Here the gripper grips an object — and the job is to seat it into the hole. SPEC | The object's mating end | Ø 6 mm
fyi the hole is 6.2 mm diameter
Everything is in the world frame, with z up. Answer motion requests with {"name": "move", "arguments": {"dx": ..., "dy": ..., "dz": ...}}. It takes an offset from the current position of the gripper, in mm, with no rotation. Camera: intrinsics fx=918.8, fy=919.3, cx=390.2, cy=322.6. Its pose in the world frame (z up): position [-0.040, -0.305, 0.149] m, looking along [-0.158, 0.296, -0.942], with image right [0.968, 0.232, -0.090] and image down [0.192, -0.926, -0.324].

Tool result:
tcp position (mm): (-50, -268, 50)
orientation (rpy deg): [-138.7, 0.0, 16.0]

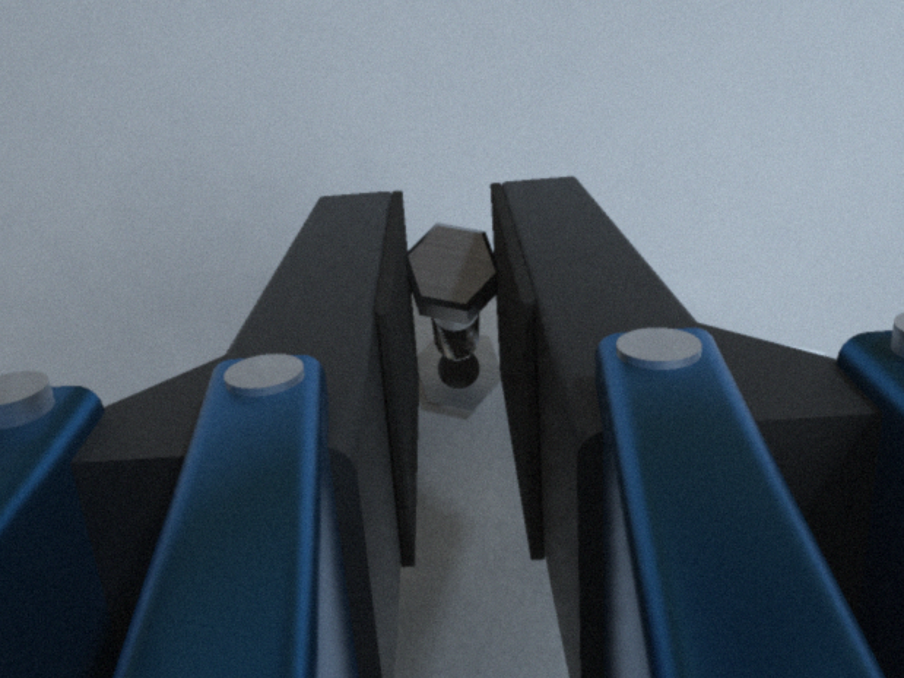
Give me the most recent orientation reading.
[-138.7, 0.0, 16.0]
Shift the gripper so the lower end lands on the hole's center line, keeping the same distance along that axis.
{"name": "move", "arguments": {"dx": 0, "dy": 0, "dz": 0}}
